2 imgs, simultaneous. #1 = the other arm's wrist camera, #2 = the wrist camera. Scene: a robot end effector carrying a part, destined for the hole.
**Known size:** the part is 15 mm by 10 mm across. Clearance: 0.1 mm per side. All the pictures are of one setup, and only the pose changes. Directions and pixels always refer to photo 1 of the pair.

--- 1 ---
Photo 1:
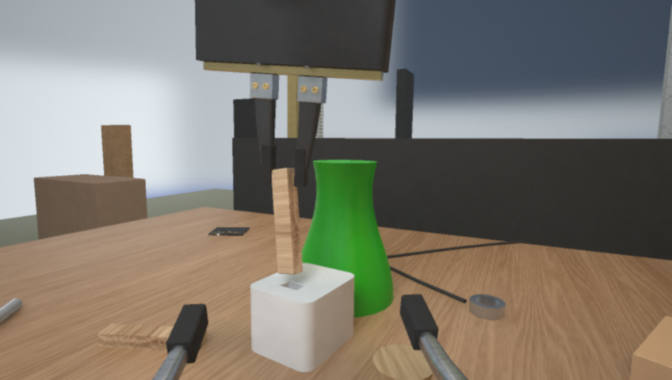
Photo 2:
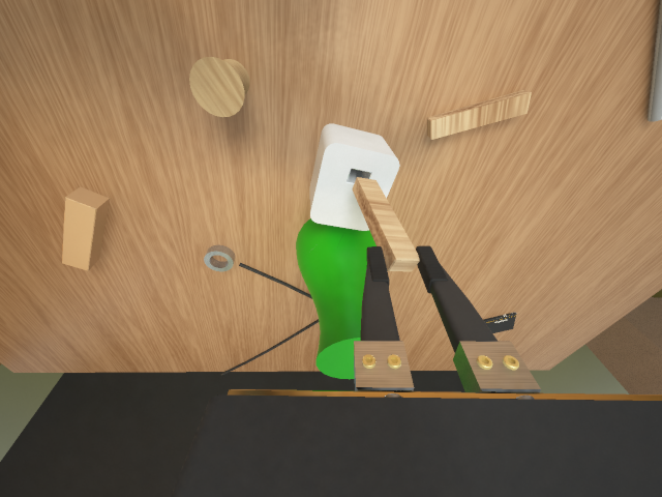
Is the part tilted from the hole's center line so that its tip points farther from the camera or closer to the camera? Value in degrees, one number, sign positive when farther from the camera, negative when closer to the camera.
-10

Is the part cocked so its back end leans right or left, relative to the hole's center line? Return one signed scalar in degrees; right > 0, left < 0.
-4

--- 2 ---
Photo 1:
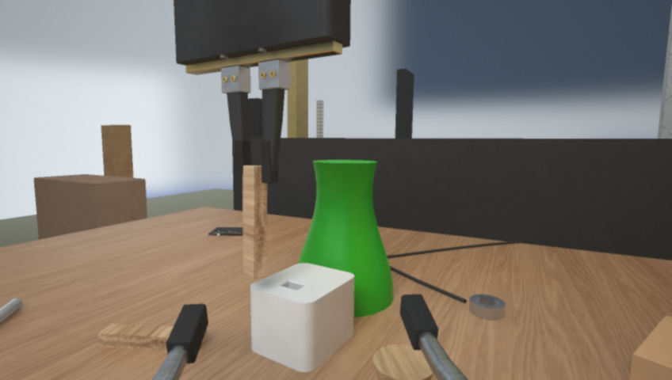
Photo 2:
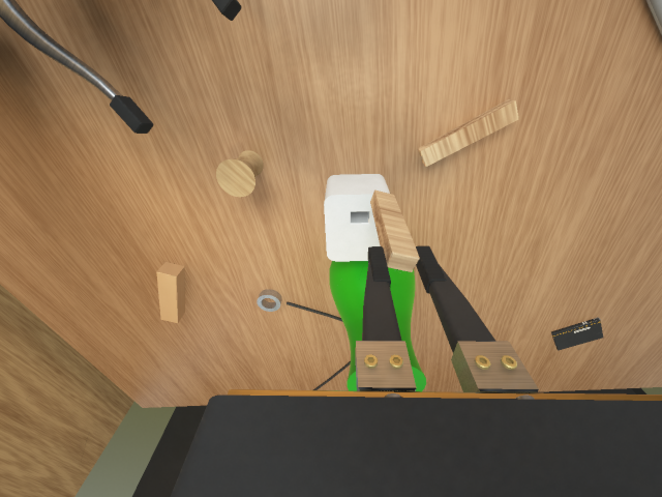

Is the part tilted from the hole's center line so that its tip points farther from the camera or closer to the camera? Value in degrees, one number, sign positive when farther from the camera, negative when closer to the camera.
-2

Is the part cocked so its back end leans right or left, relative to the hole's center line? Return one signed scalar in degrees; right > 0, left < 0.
+1

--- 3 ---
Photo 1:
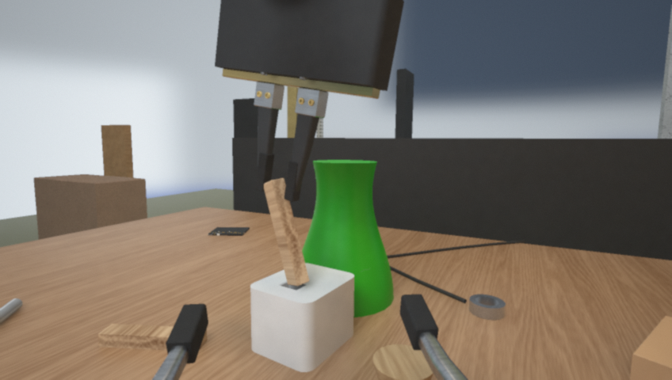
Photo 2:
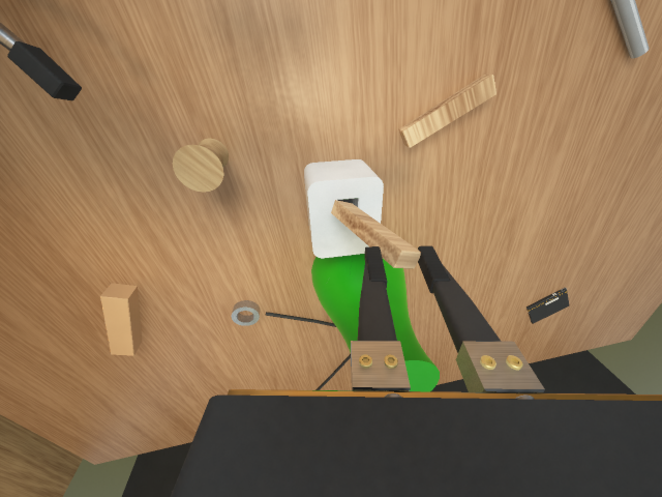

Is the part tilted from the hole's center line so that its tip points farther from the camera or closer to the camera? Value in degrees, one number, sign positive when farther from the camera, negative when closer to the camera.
-10

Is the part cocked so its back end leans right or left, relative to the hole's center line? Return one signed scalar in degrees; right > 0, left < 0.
-14

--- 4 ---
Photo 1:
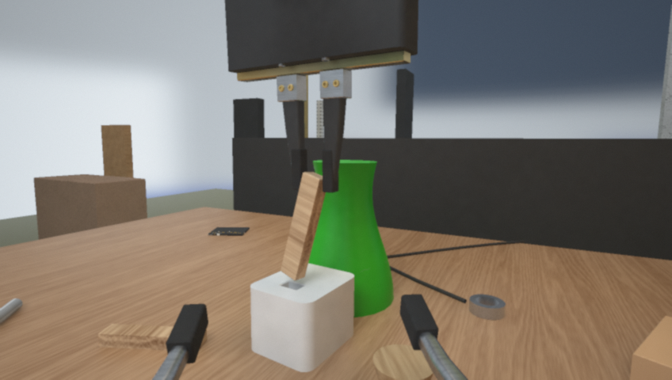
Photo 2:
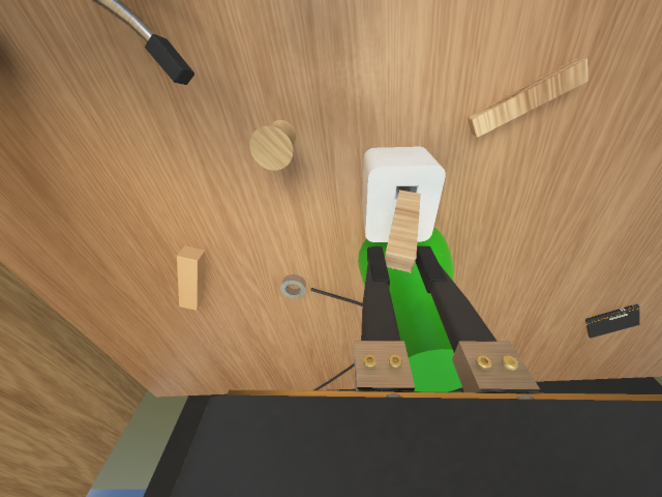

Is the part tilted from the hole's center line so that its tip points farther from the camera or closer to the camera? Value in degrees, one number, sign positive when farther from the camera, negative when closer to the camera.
+9

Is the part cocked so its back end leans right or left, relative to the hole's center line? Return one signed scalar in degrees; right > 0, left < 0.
+12
